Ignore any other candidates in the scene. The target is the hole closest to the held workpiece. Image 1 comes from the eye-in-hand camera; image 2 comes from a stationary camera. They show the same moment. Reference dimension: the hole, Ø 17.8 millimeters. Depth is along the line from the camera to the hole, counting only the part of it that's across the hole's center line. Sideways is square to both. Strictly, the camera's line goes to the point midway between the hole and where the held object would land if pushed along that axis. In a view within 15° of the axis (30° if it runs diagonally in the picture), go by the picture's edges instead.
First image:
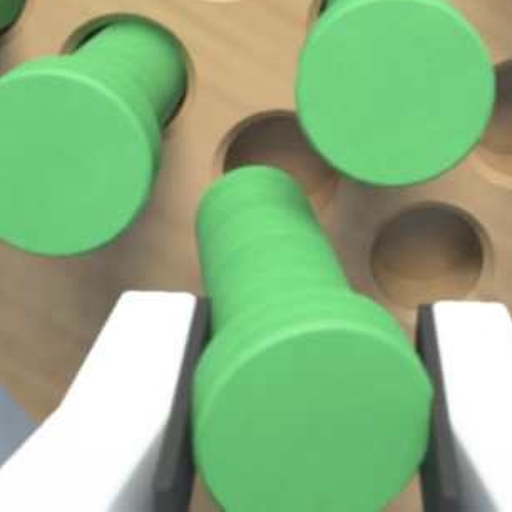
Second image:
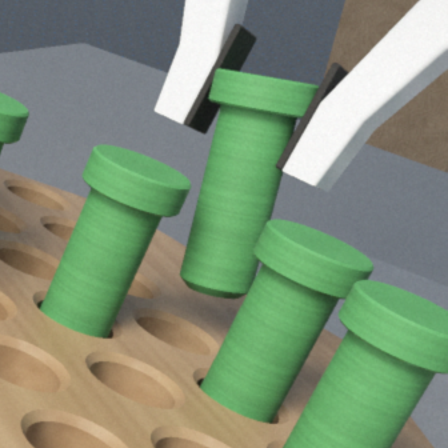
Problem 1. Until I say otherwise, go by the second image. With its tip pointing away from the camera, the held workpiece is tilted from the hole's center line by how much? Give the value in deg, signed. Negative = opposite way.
-4
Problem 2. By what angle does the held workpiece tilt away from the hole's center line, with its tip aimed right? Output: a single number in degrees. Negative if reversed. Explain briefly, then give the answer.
Tip at [213, 290]
30 mm back along its center line: [247, 157]
If it were straight, that would be at [274, 166]
The difference has a component of 28.5 px left
At about 4.87 px/mm, that's 28.5 / 4.87 = 5.9 mm
Its tail end leans asin(5.9 / 30) = 11° that way, so its tip points right
Final answer: 11
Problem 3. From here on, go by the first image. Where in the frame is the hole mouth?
[280, 176]
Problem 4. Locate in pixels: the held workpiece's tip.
[251, 215]
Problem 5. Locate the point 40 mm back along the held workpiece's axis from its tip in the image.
[304, 386]
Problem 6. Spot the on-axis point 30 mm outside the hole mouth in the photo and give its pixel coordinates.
[266, 267]
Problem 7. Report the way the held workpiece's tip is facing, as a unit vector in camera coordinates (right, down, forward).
[-0.22, -0.24, 0.95]
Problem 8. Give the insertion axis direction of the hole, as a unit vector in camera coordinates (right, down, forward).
[-0.02, -0.22, 0.97]
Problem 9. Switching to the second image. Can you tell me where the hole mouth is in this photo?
[175, 331]
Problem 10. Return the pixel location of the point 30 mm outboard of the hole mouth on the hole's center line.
[233, 212]
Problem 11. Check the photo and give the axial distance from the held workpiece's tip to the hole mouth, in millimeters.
12.1 mm
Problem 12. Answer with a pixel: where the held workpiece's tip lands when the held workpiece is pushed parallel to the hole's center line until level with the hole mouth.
[190, 337]
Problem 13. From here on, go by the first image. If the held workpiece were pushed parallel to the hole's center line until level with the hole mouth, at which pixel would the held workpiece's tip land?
[258, 183]
